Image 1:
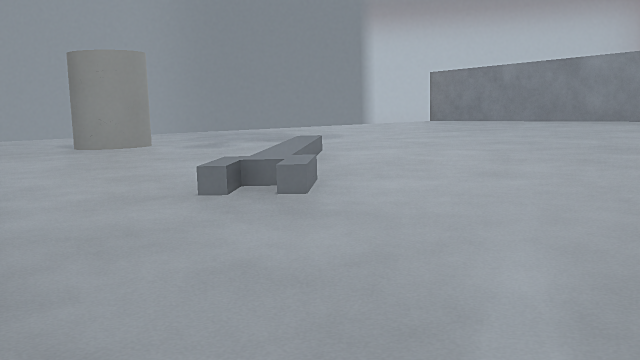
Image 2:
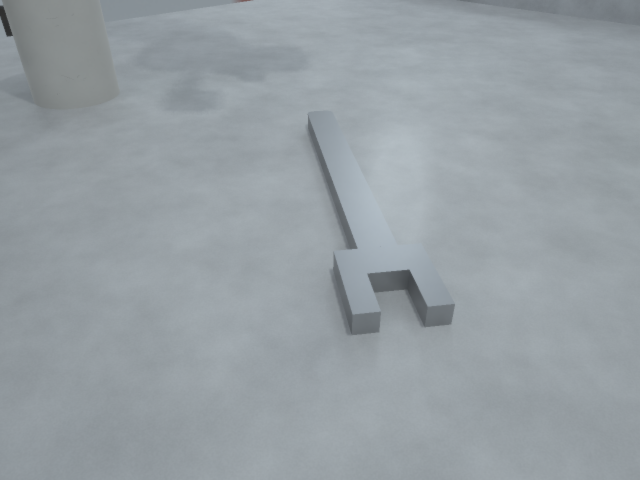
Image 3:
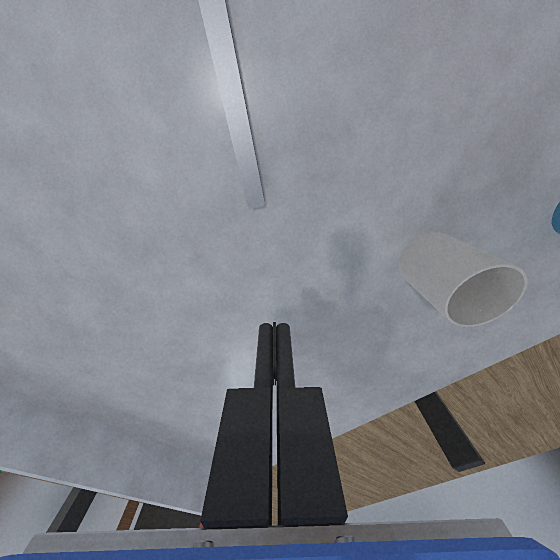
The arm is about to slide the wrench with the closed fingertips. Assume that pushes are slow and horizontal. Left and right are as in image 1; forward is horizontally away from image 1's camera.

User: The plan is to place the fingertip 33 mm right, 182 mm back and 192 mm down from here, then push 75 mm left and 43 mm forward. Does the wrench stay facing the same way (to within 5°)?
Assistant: No
